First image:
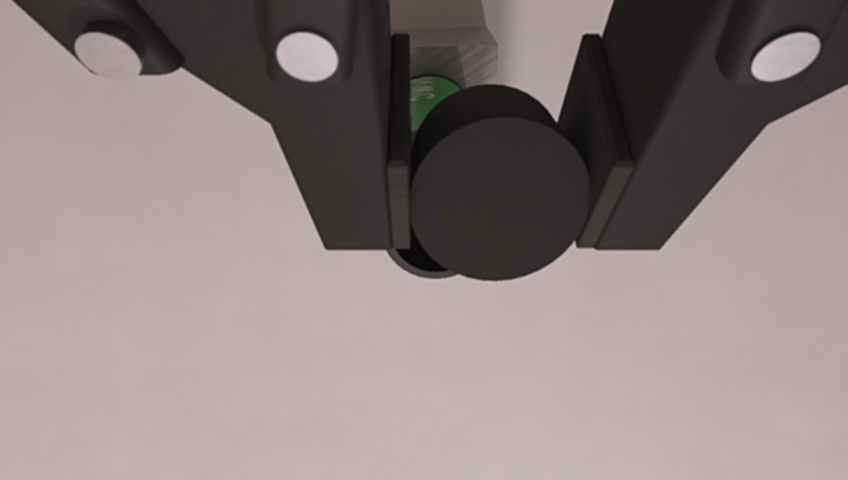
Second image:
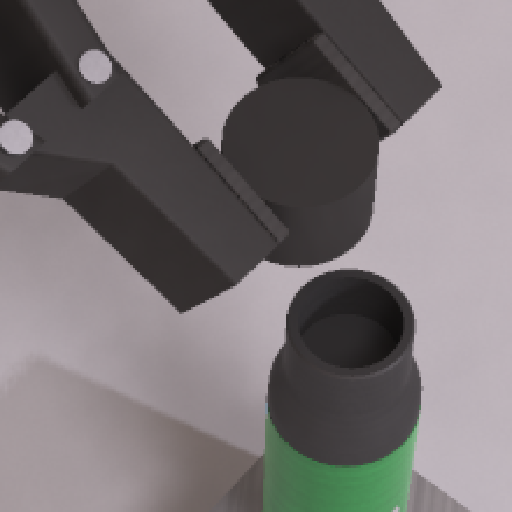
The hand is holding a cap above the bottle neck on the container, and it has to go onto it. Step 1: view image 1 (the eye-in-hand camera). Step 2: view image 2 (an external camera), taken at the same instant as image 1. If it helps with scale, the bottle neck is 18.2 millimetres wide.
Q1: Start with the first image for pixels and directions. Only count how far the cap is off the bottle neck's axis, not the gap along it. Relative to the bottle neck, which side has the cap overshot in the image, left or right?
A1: Right
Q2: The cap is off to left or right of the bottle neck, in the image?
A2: Right
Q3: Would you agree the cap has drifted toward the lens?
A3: Yes
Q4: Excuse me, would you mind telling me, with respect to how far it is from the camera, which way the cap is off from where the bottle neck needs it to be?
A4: Too near the camera
